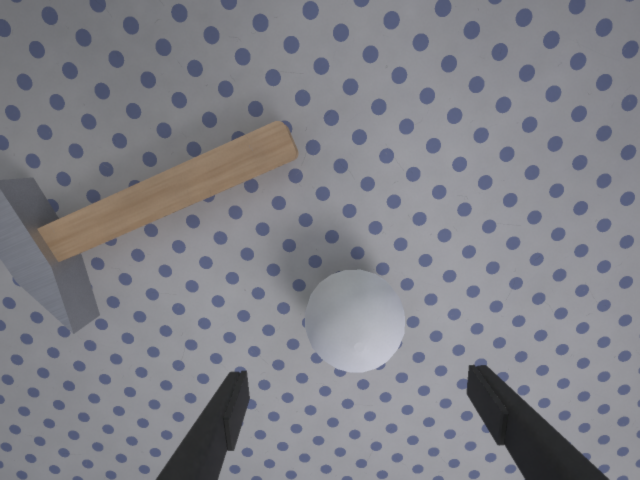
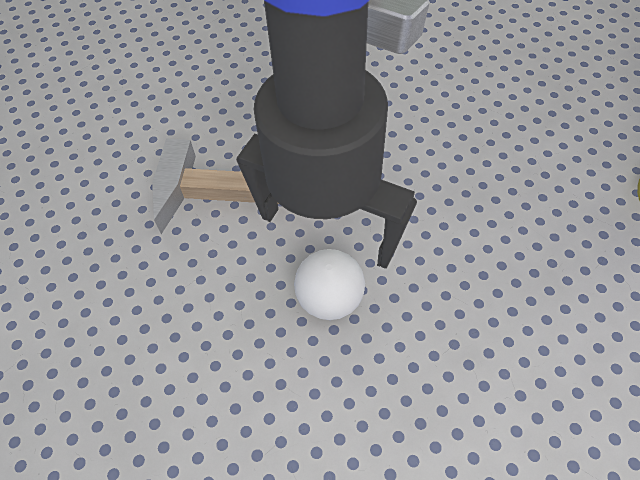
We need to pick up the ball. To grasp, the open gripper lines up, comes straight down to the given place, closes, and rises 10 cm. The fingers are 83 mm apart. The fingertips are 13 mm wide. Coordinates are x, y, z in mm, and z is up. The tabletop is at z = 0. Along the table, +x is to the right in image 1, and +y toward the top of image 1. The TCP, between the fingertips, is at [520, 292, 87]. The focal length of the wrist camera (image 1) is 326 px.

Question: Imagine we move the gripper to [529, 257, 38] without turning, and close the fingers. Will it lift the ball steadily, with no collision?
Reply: No

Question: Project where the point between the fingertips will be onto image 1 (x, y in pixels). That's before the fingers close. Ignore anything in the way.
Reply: [364, 377]

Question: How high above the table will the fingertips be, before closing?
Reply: 38 mm

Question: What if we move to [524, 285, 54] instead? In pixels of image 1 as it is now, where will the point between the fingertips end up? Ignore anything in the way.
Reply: [358, 348]

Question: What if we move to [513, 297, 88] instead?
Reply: [341, 372]

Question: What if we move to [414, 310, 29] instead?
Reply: [152, 281]

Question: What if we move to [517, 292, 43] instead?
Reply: [343, 324]

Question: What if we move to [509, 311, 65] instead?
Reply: [328, 309]
